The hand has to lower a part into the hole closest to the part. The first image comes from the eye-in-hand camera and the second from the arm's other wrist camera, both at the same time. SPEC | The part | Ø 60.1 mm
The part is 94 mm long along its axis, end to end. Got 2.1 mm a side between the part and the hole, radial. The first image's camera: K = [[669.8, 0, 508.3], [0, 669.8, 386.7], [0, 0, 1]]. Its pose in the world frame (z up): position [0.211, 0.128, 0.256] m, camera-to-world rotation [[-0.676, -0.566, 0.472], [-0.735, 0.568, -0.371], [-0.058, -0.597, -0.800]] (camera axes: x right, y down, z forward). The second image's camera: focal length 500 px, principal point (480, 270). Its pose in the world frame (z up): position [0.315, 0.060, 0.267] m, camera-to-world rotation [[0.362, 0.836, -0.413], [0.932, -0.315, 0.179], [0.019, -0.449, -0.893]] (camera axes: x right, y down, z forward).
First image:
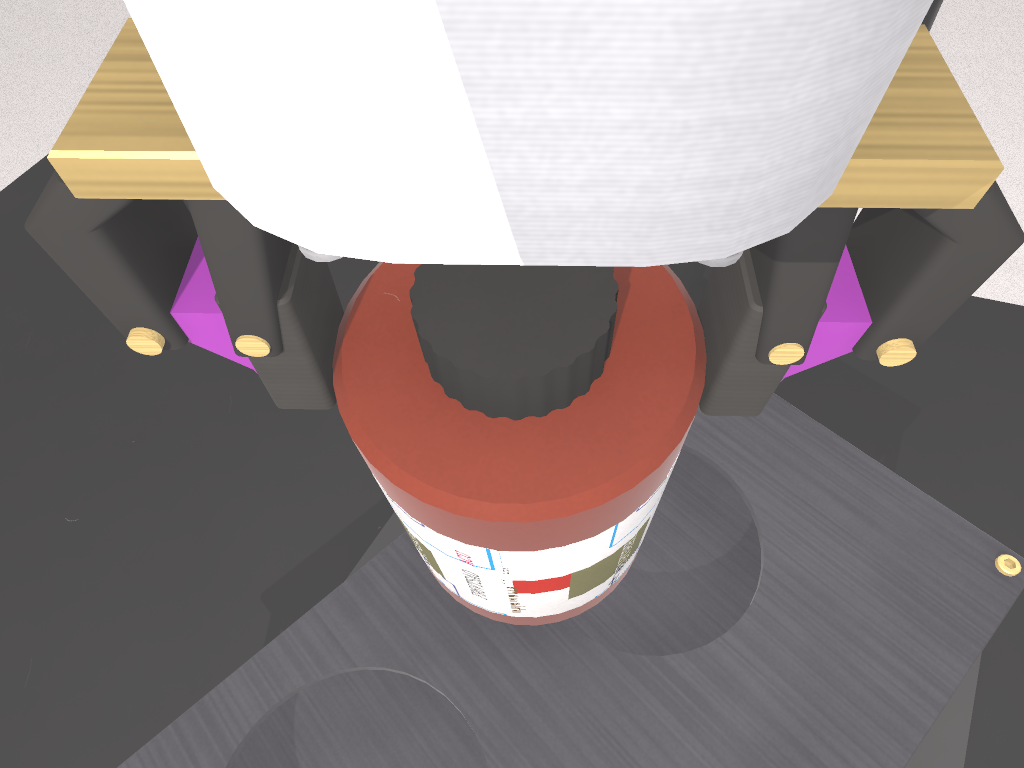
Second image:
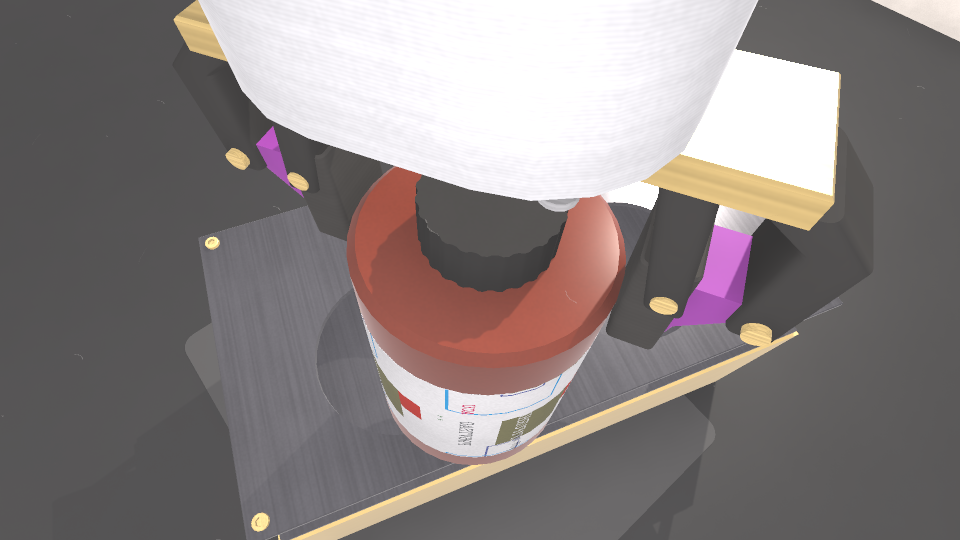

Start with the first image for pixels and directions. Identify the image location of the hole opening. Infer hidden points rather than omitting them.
(641, 533)

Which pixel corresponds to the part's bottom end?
(528, 508)

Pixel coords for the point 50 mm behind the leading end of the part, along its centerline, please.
(522, 425)

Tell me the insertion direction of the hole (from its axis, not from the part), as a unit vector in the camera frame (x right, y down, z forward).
[0.06, 0.60, 0.80]

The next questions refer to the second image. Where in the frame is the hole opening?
(400, 346)

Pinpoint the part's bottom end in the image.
(471, 376)

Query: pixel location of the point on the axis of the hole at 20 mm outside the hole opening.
(393, 328)

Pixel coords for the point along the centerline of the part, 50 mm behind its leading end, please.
(479, 306)

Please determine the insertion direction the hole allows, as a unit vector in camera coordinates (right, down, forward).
[-0.02, 0.45, 0.89]

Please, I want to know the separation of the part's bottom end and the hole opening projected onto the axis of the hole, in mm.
10 mm

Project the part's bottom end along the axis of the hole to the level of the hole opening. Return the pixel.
(471, 383)

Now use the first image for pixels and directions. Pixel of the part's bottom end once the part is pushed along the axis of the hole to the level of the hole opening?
(530, 525)

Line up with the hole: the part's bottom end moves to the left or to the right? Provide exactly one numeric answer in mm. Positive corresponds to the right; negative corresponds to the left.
31

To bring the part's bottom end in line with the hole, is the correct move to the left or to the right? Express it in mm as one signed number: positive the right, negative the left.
31

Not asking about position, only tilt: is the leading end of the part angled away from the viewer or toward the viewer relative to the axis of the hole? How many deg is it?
away, 7°

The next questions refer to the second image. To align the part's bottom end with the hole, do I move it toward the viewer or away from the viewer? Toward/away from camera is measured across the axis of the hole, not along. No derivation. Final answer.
away

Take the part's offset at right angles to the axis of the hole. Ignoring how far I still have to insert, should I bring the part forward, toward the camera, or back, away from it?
I should bring it back.
